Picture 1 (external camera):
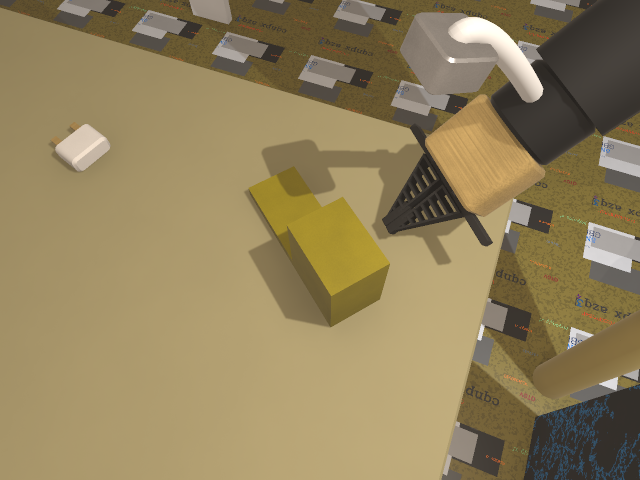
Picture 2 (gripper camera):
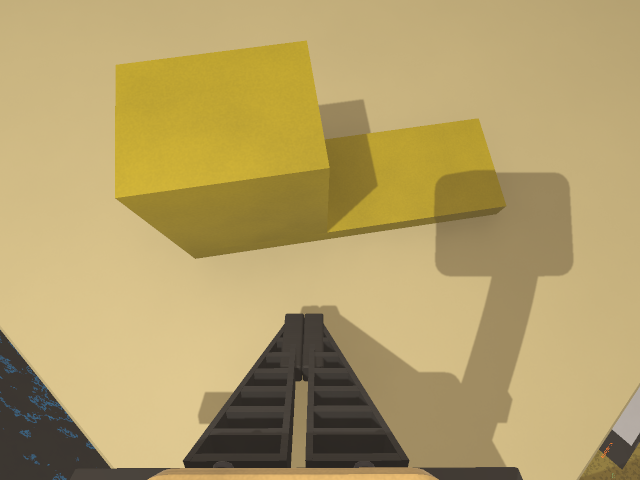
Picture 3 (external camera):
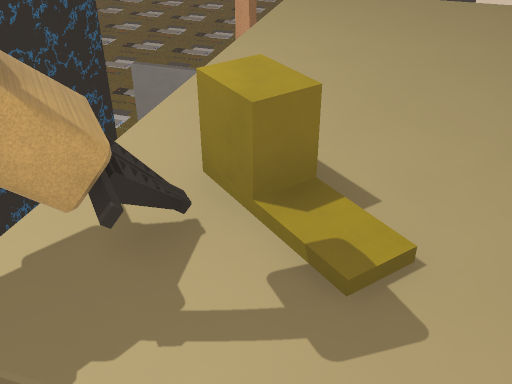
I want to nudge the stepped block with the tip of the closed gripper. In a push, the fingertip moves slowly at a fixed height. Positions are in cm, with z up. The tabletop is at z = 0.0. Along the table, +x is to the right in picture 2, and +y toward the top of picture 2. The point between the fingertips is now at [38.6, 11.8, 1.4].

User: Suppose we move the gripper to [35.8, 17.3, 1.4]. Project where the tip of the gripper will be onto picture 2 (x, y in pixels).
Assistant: [244, 193]

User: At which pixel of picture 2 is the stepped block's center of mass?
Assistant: [272, 170]

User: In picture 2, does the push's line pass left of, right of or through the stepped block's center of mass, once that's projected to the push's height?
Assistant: Left of it

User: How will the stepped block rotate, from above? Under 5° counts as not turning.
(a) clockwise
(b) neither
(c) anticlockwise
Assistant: a
